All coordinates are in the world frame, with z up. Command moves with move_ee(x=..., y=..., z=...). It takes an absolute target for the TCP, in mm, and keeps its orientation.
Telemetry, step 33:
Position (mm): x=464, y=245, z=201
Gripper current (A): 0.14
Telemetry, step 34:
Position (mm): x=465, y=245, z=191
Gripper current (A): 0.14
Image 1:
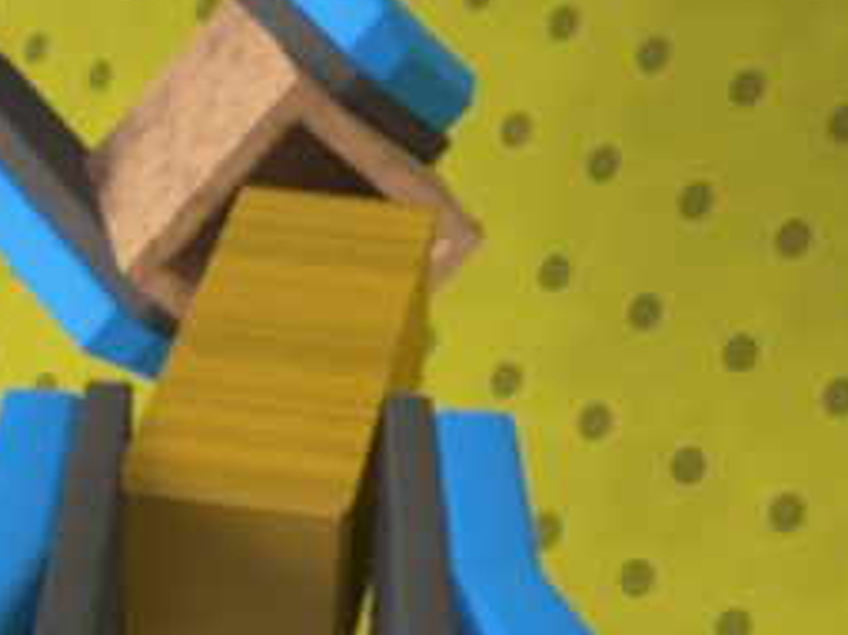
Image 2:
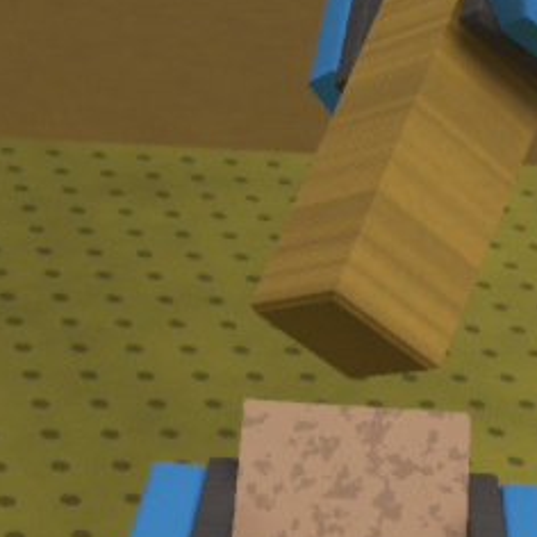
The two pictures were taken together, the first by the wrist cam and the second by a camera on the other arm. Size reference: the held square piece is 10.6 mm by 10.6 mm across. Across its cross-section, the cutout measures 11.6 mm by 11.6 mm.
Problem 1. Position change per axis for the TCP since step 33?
x=1, y=0, z=-10
